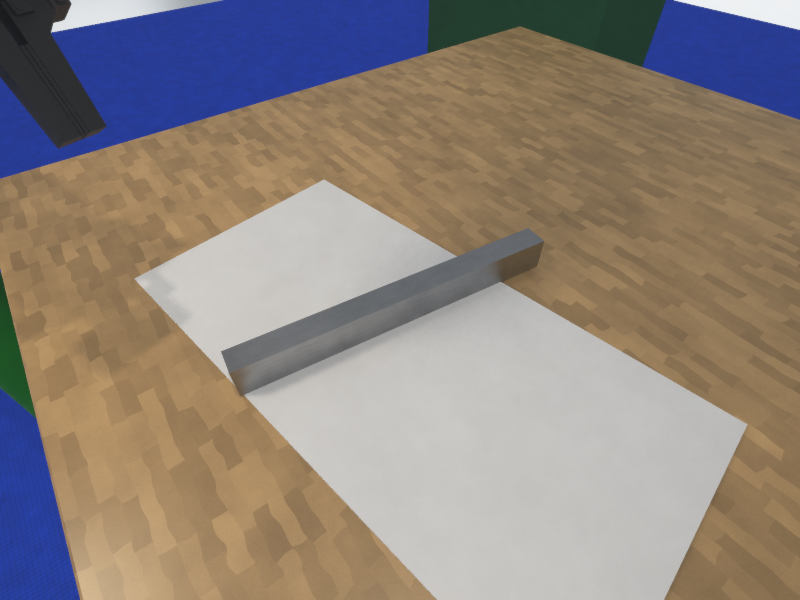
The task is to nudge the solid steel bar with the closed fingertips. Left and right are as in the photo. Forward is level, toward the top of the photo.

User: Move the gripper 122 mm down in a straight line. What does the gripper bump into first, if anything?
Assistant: Nothing
